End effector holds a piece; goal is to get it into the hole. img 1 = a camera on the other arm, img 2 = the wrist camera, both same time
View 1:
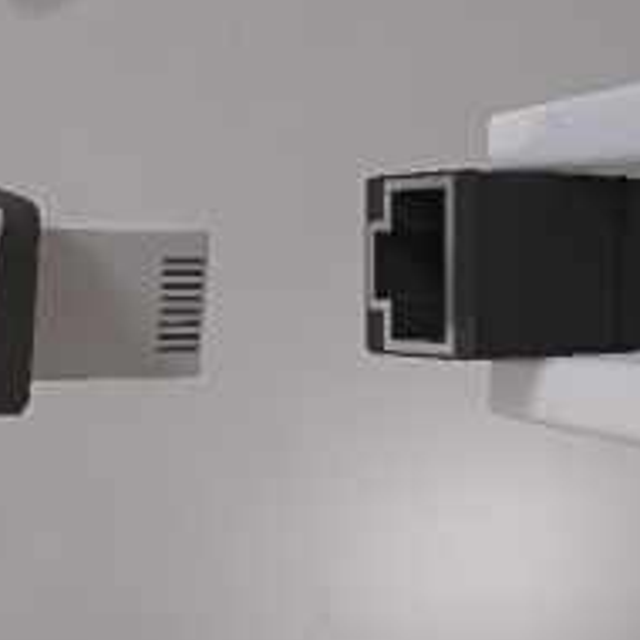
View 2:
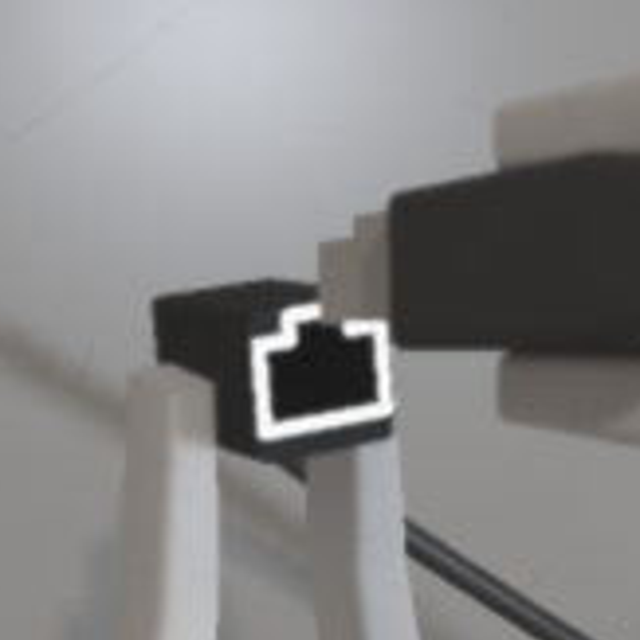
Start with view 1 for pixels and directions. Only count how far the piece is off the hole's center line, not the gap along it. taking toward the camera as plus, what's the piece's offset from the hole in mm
-10.0 mm
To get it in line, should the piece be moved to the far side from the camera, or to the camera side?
To the camera side, 10.0 mm.
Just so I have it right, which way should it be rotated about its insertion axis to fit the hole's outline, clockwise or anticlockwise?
Anticlockwise
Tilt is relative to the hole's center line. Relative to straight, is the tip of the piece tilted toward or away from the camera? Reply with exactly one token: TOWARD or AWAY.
TOWARD
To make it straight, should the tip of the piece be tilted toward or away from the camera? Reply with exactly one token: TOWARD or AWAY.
AWAY
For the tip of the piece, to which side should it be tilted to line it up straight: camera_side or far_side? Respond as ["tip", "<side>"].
["tip", "far_side"]
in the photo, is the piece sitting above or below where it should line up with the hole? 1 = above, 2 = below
2
